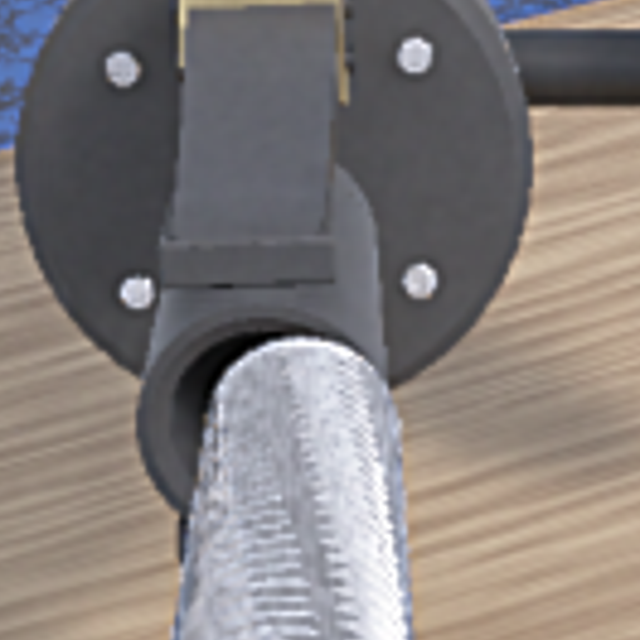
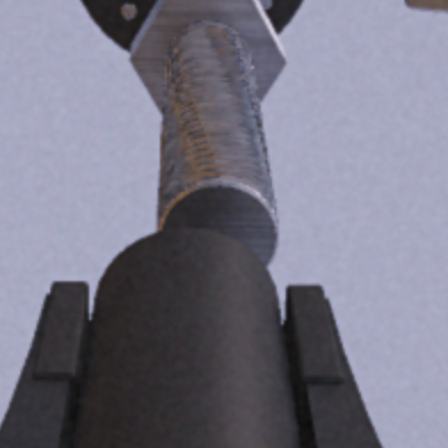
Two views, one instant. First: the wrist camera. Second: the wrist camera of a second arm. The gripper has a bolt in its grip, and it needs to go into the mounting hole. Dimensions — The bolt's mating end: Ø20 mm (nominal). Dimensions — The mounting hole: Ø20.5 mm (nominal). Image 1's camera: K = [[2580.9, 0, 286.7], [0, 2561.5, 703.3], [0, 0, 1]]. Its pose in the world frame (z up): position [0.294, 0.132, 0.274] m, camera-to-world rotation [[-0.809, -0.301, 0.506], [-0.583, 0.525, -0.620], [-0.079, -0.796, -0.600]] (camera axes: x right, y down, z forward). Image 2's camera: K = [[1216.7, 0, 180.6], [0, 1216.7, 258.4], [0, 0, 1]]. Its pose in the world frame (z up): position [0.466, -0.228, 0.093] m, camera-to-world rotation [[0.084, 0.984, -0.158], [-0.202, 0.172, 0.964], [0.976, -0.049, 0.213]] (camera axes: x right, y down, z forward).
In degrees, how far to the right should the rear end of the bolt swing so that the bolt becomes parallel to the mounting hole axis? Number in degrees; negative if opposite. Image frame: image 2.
0
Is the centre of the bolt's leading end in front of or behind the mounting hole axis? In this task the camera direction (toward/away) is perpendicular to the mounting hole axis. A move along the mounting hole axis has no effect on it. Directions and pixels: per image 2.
In front
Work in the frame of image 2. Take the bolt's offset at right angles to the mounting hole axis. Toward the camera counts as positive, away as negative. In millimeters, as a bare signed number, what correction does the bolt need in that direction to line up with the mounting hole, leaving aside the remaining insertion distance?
-4.3
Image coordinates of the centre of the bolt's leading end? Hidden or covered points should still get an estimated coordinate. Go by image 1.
(302,428)
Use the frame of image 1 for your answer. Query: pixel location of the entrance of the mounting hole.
(262,427)
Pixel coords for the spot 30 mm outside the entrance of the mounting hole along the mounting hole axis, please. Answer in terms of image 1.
(255,524)
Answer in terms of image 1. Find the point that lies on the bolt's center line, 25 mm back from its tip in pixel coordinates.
(298,513)
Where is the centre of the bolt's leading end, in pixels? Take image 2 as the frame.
(218,239)
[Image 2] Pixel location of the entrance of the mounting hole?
(186,312)
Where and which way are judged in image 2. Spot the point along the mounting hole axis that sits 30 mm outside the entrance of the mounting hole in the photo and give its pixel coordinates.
(186,227)
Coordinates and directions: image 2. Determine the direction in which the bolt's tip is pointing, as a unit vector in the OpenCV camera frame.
[0.00, 0.43, -0.90]
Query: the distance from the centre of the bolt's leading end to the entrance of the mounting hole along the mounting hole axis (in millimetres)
15.7 mm
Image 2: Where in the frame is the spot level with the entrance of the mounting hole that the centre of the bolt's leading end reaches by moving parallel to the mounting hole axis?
(221,285)
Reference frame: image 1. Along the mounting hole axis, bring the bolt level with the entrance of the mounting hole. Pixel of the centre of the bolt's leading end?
(303,381)
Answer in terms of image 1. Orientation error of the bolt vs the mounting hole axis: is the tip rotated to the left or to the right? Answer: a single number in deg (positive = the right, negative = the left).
0
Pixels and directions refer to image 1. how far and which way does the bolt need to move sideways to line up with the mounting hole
4.1 mm left
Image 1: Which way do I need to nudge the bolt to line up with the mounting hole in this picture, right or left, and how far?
Left, 4.1 mm
